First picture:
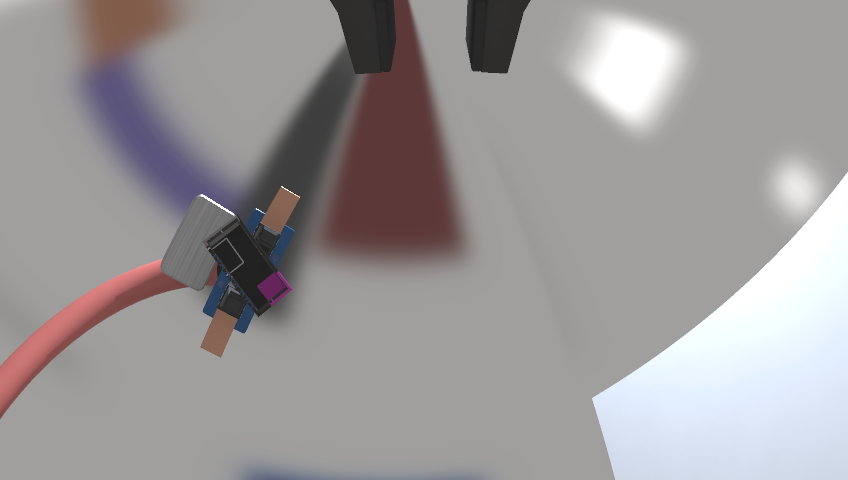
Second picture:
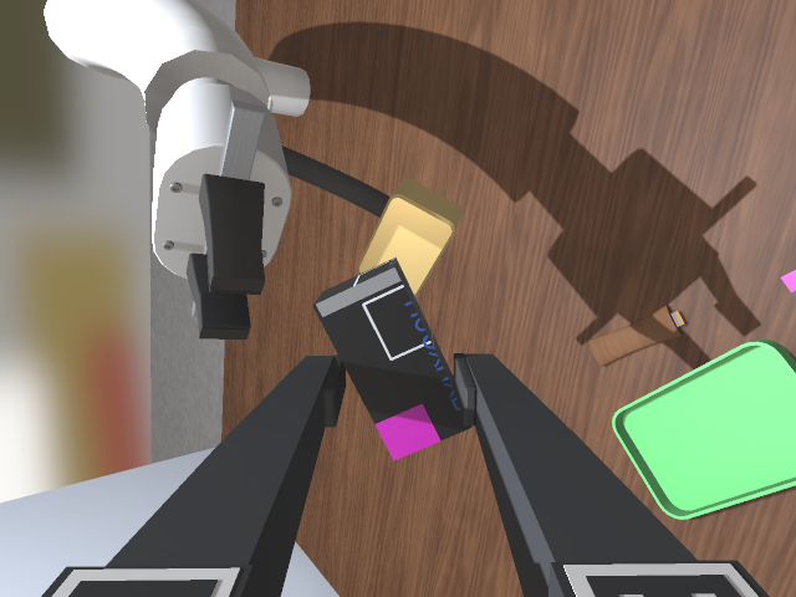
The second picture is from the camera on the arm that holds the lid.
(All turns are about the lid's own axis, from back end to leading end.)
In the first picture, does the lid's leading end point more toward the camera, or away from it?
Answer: Toward
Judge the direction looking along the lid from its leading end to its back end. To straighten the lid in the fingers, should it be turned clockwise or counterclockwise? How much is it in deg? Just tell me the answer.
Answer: 25 degrees counterclockwise
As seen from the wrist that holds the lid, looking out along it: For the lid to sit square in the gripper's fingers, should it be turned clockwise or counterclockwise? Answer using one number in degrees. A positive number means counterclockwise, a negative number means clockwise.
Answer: -25
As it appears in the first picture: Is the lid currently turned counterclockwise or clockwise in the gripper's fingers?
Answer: Clockwise
